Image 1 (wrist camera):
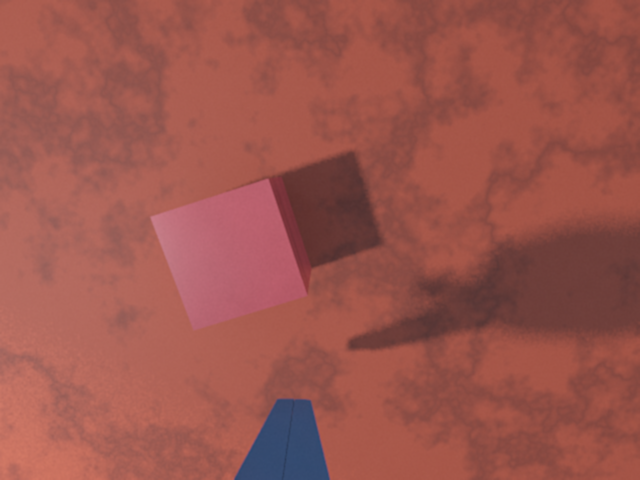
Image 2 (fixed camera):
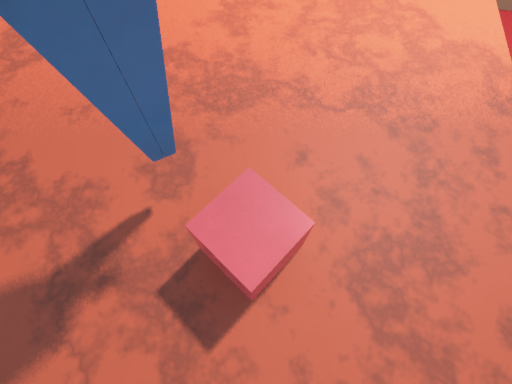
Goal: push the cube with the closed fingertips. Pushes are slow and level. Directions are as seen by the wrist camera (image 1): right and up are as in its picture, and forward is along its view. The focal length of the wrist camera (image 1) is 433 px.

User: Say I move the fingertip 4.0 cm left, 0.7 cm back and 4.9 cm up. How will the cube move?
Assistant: It slides, and turns clockwise by about 30° (seen from above).

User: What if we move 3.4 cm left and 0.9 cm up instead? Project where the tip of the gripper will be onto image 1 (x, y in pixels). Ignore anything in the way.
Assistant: (211, 381)

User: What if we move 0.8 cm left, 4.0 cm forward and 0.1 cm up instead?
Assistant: (282, 372)

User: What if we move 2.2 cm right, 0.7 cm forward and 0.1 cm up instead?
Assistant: (345, 394)

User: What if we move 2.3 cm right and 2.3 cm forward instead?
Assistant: (346, 384)

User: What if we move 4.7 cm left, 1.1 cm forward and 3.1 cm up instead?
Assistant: (188, 322)
